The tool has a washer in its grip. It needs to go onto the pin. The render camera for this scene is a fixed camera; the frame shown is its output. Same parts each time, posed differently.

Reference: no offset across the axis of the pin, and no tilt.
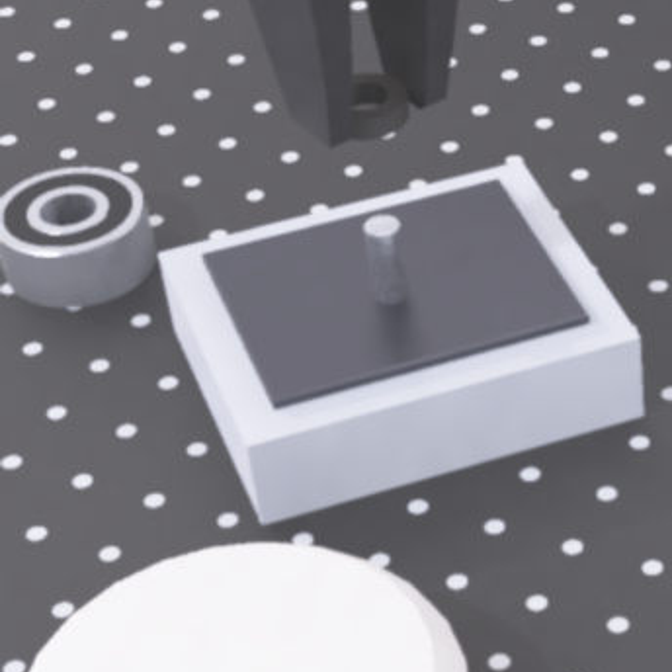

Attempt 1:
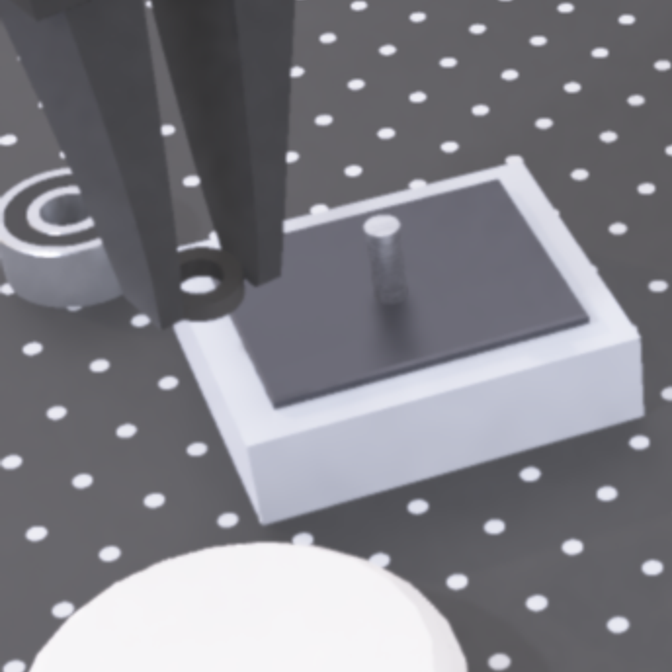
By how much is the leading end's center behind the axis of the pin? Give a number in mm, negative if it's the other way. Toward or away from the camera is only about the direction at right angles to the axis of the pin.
-14
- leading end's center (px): (201, 293)
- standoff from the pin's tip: 1 mm

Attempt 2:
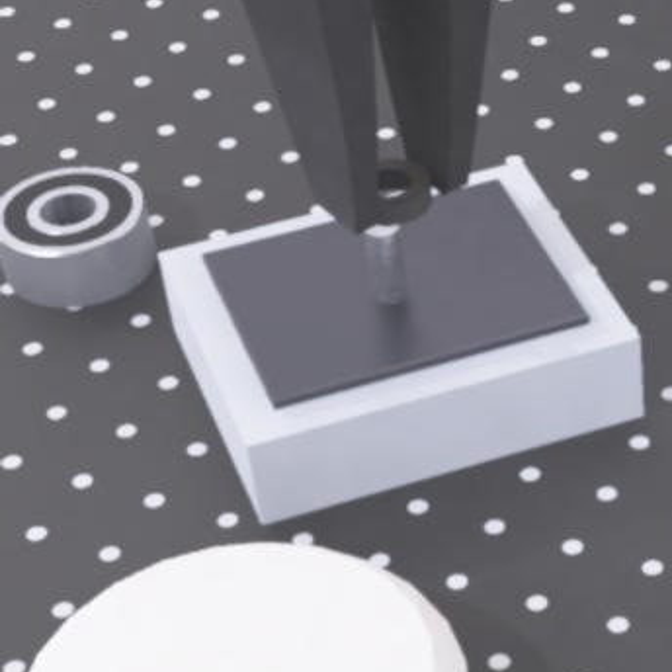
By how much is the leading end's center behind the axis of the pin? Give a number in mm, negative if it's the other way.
-4
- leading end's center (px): (390, 202)
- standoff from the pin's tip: 7 mm

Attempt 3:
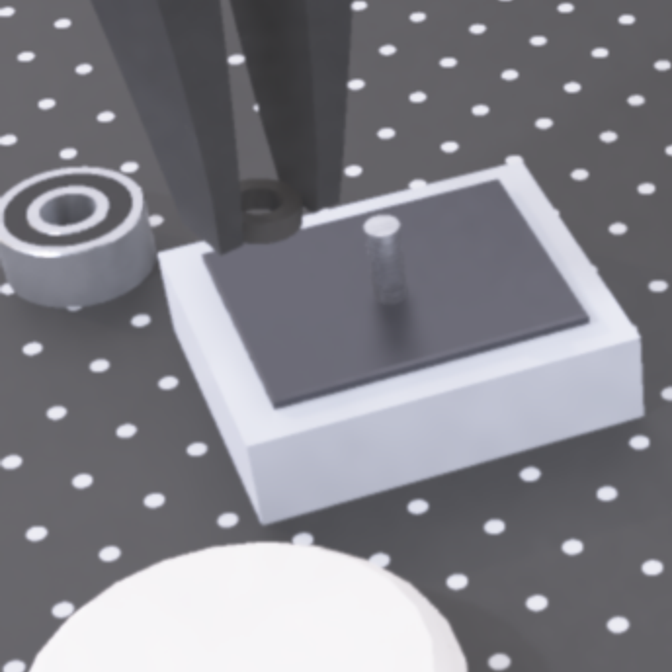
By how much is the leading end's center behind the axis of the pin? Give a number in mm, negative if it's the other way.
-11
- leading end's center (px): (259, 222)
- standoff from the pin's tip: 11 mm

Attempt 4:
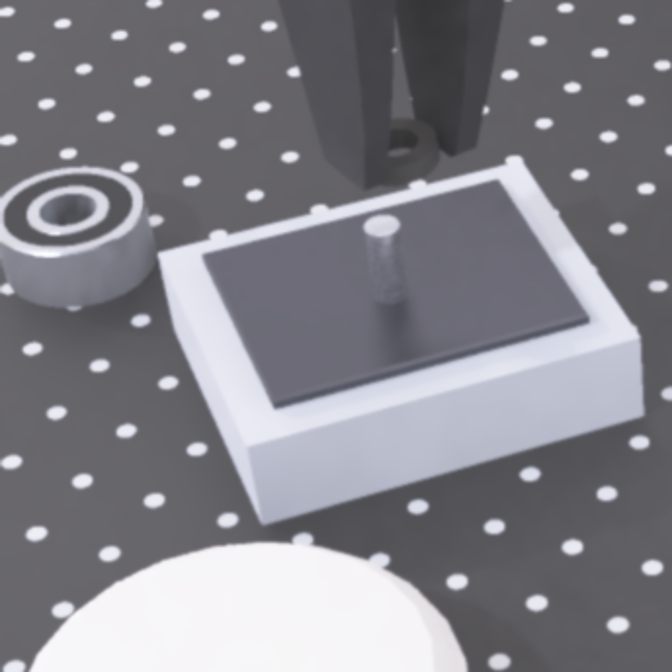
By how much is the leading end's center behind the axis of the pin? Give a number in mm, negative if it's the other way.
+2
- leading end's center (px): (398, 162)
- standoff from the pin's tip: 11 mm

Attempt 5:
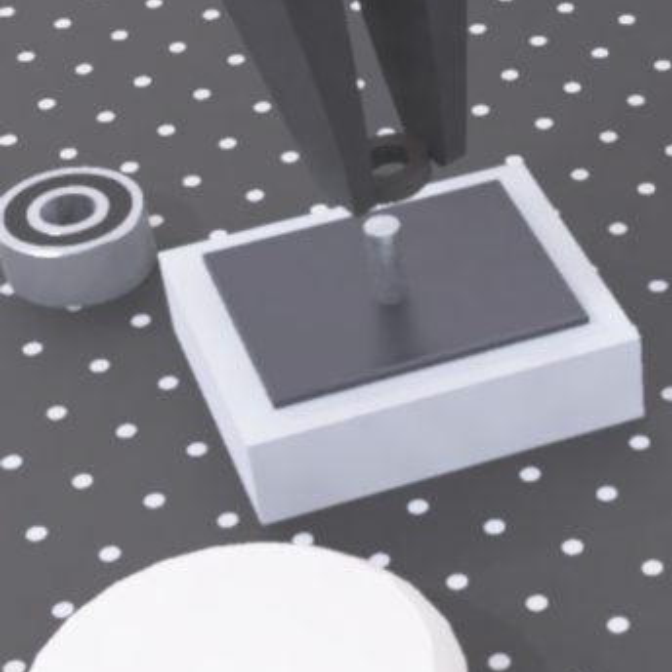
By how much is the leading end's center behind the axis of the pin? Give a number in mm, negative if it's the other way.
+1
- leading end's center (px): (390, 178)
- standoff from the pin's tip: 9 mm

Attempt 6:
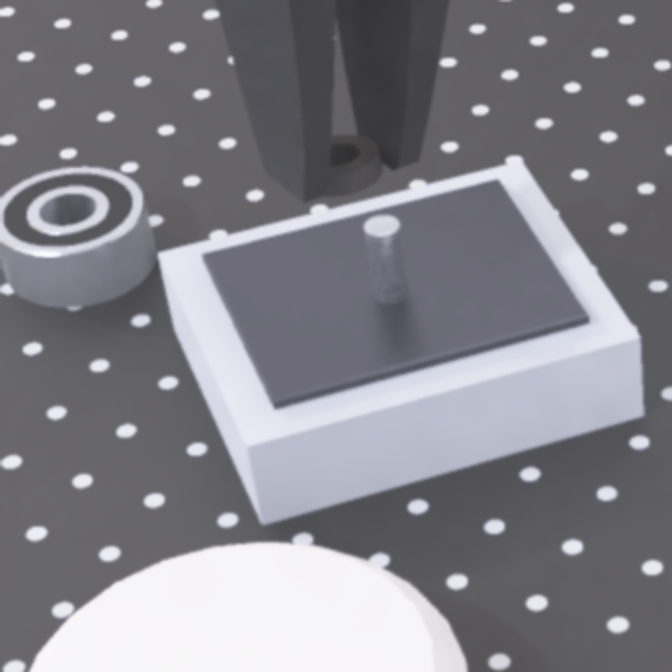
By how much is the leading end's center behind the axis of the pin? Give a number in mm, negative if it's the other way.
-3
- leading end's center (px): (340, 176)
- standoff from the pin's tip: 13 mm

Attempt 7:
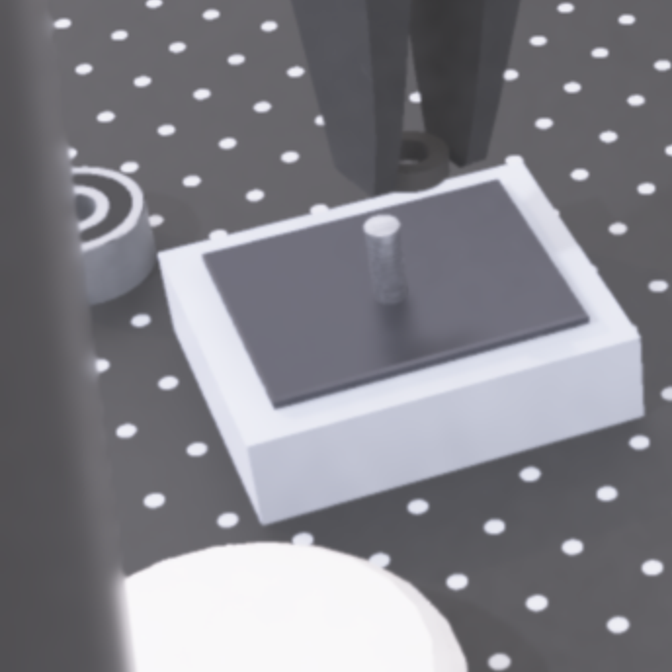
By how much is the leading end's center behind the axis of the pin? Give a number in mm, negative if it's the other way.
+3
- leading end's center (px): (407, 172)
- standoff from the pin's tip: 8 mm
